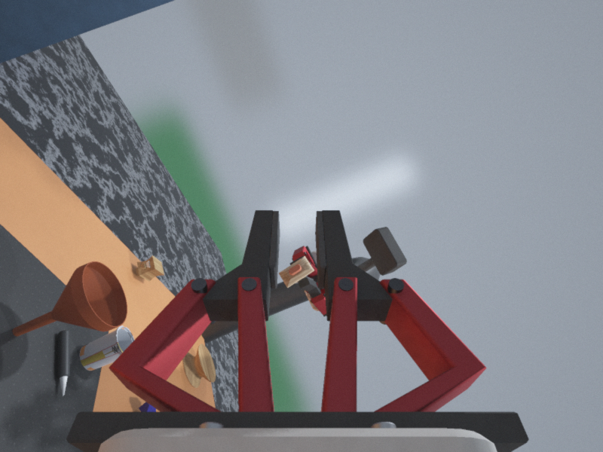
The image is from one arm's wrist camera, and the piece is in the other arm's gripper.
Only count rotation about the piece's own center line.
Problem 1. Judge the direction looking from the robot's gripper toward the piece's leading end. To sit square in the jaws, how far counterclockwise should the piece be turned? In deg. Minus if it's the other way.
9
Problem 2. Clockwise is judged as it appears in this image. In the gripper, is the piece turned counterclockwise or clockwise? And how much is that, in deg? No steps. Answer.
9 degrees counterclockwise
